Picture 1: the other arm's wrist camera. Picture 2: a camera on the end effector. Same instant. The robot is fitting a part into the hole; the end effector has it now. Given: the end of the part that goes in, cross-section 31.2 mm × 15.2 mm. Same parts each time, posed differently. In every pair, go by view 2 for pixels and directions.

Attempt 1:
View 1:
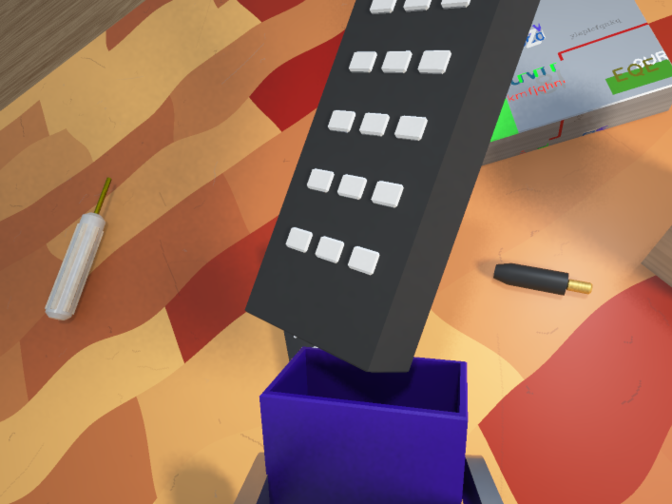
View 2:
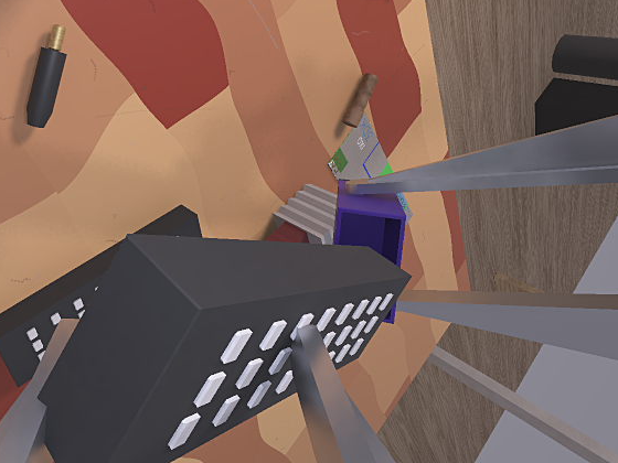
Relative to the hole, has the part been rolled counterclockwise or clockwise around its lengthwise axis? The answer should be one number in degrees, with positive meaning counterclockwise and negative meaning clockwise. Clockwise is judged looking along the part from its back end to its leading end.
-23
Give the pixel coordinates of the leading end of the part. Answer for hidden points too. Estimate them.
(363, 301)

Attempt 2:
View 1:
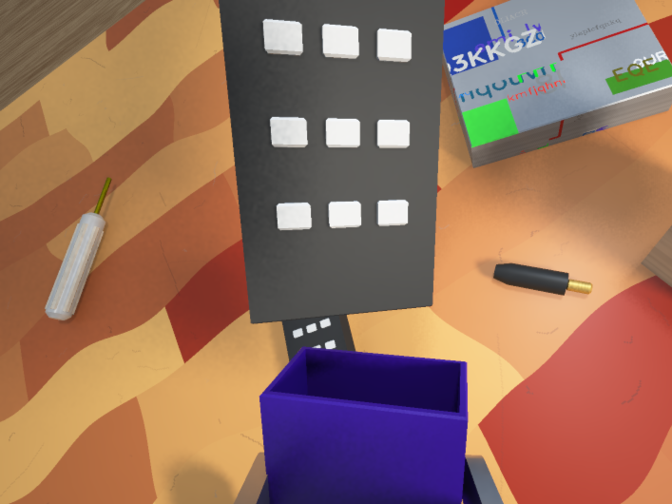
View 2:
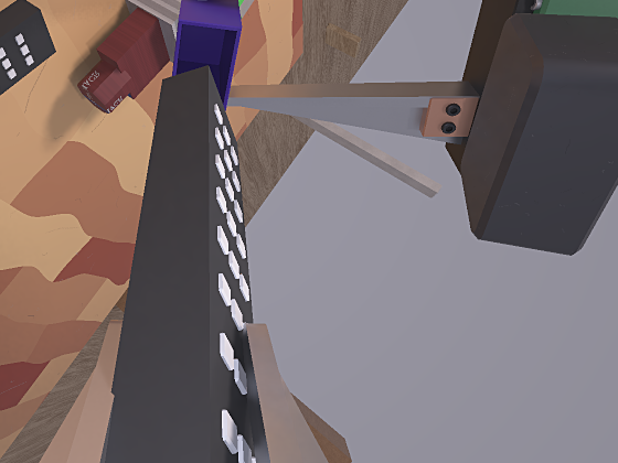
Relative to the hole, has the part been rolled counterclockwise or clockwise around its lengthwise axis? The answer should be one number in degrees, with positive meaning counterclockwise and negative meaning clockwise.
27
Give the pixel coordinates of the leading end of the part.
(201, 112)

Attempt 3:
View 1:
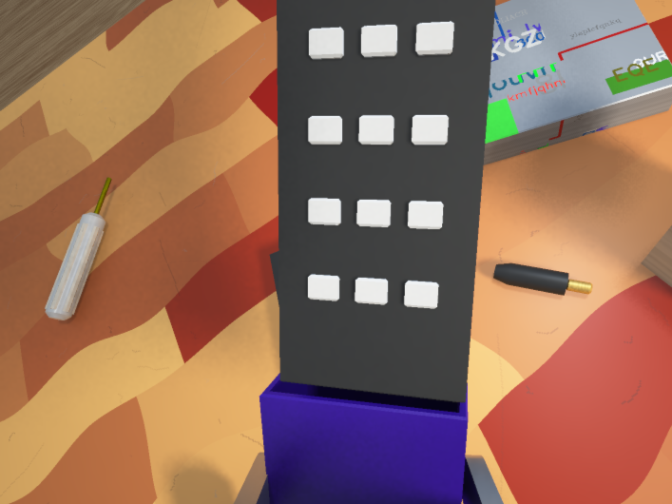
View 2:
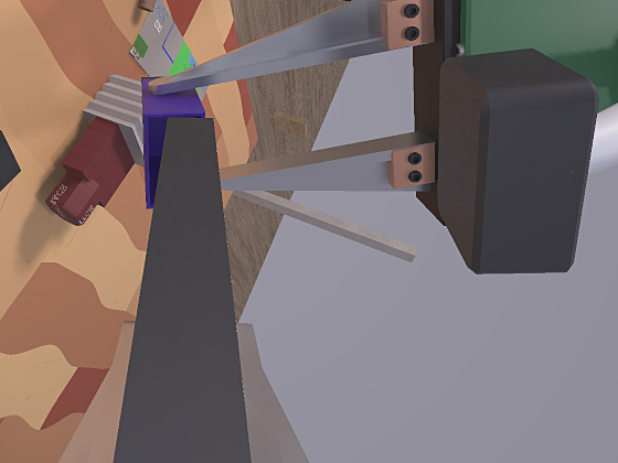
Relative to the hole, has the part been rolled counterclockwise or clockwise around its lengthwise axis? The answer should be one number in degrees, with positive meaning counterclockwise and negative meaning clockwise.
0
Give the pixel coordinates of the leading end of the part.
(189, 159)

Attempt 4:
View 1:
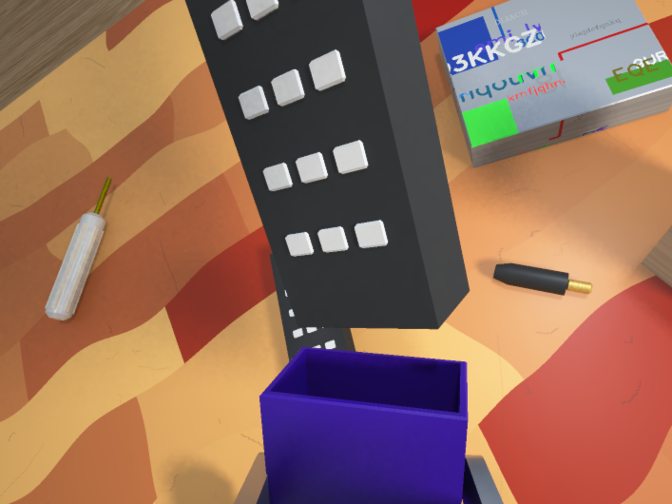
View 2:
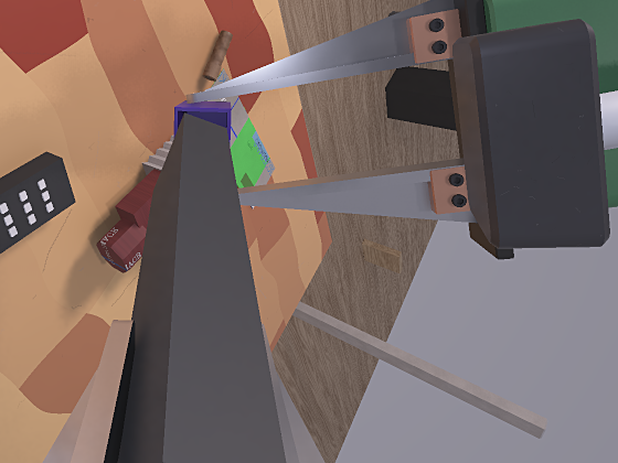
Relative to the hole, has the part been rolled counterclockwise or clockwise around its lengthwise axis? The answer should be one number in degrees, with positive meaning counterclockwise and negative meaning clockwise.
-20
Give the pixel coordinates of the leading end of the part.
(188, 159)
